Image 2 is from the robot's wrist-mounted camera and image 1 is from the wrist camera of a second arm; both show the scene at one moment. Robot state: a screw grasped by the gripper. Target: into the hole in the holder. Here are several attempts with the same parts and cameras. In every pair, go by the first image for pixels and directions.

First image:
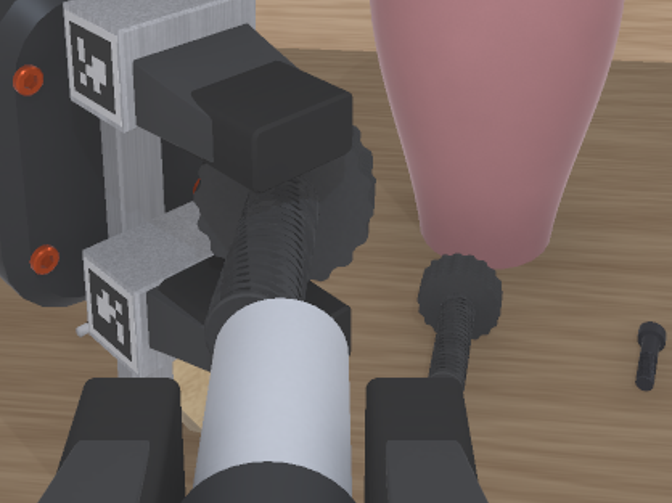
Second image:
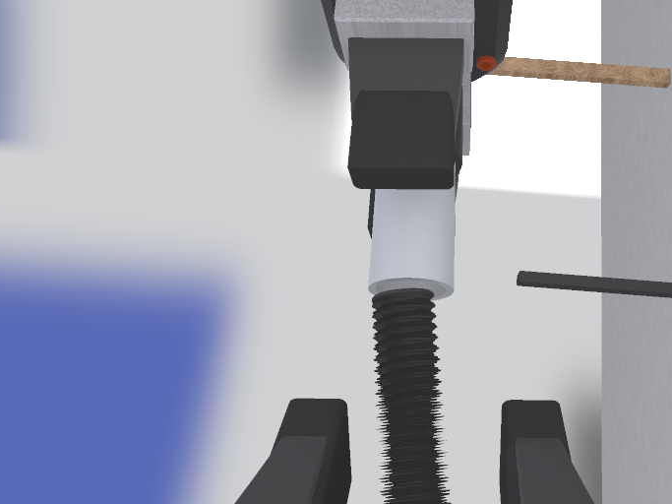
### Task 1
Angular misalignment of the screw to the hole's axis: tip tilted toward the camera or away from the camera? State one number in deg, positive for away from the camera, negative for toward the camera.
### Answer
-5.7
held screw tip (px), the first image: (249, 336)
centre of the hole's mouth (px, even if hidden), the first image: (281, 355)
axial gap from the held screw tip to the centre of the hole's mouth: 2 mm

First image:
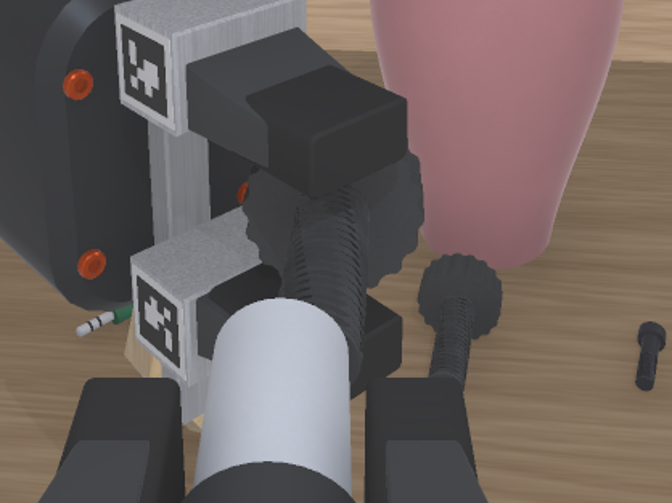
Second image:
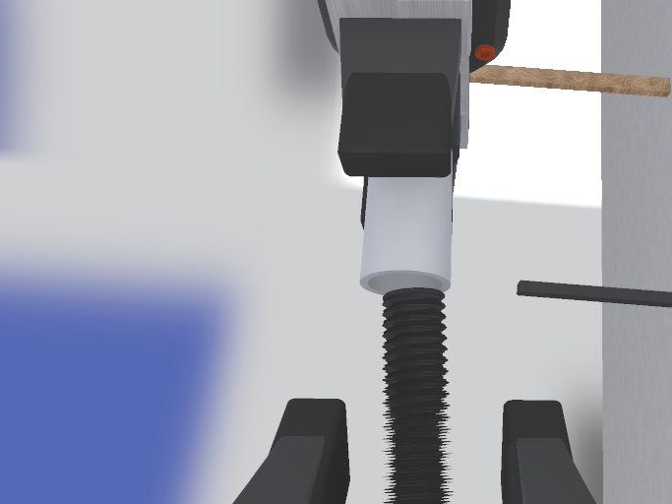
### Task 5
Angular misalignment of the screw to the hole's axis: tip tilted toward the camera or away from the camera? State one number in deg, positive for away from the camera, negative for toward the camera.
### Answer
-3.4
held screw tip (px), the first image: (314, 361)
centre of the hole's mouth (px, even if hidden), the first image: (281, 355)
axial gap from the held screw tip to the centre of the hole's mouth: 1 mm

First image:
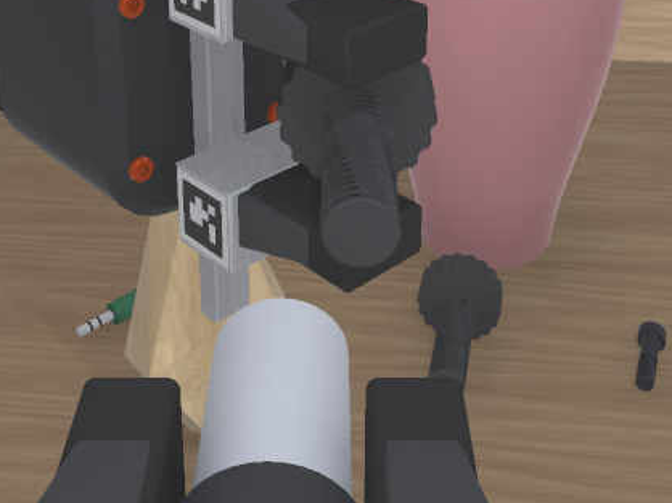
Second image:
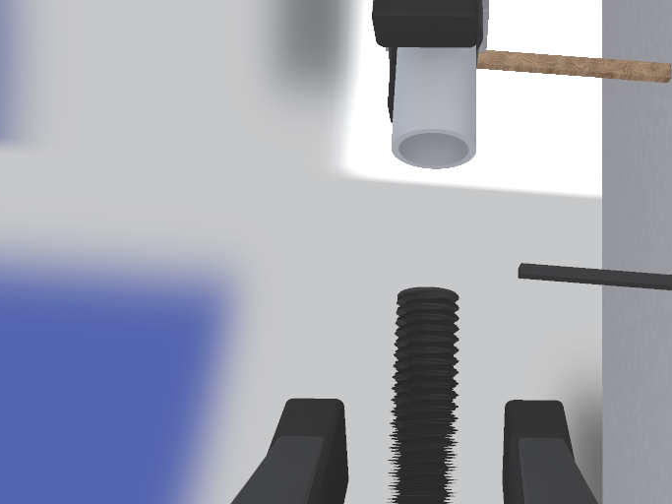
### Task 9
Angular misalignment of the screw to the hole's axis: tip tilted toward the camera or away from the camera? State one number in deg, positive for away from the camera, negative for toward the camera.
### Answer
0.1
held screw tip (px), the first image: (361, 234)
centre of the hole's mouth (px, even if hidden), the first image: (281, 355)
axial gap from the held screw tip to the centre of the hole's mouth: 25 mm

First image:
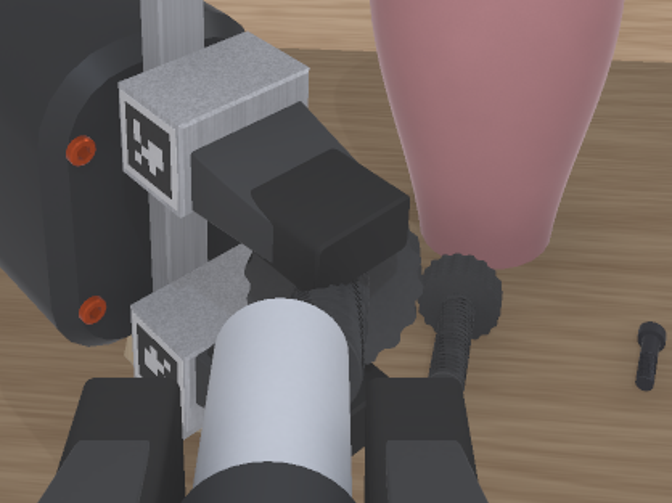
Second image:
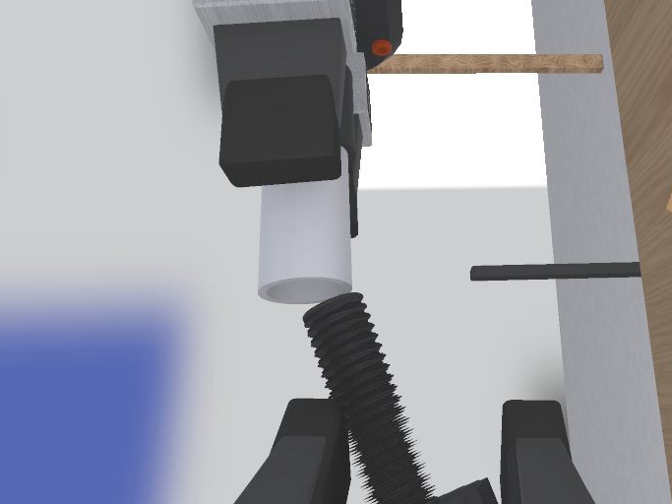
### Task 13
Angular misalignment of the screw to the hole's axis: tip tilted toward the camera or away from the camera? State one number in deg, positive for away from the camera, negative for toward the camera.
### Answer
-17.6
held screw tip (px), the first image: (316, 373)
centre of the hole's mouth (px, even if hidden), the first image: (281, 355)
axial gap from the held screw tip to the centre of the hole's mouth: 2 mm

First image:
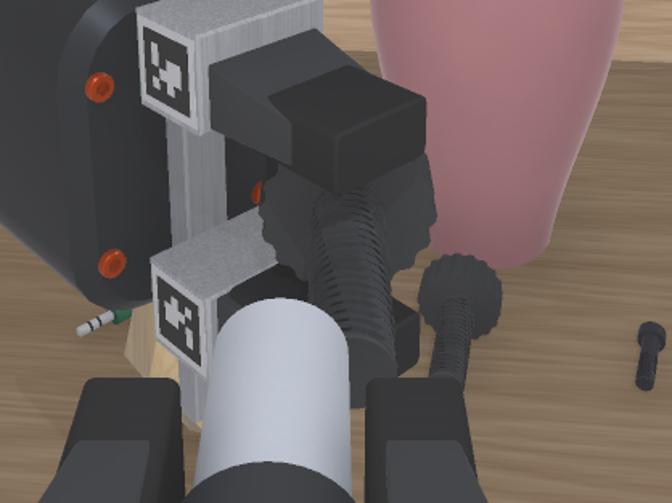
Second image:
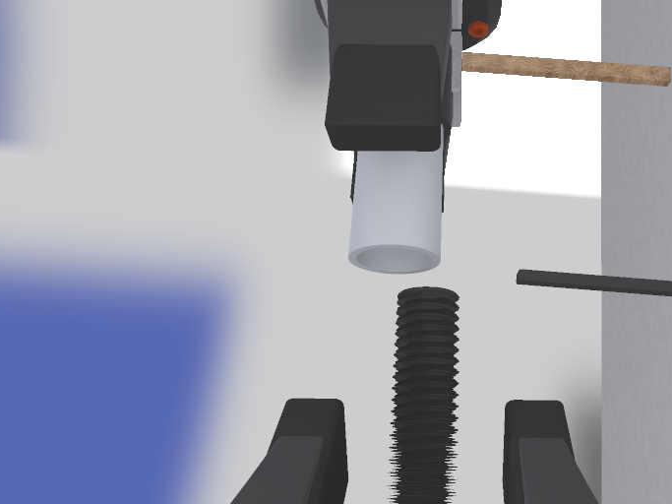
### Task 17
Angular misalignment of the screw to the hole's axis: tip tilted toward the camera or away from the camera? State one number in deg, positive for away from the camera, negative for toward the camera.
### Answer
0.0
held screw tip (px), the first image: (352, 373)
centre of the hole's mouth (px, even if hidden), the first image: (281, 355)
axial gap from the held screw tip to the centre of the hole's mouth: 4 mm
